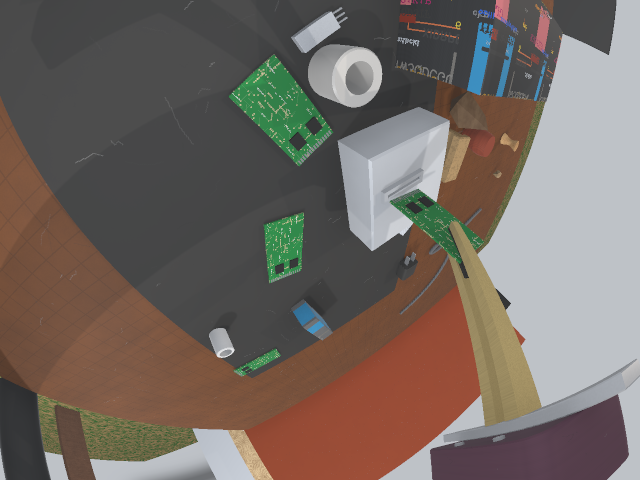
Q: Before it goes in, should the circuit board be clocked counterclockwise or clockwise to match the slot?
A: counterclockwise

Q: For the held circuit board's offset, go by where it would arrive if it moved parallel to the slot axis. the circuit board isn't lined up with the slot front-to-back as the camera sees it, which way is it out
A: back, away from the camera

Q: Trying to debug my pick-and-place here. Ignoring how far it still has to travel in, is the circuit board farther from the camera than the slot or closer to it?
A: Farther

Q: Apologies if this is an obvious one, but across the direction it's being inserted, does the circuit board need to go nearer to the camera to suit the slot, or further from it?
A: nearer

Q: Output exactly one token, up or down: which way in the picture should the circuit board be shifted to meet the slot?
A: up

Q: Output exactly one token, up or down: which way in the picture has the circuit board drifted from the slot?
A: down

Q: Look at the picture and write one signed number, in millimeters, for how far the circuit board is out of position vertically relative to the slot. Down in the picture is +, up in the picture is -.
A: +5.2 mm
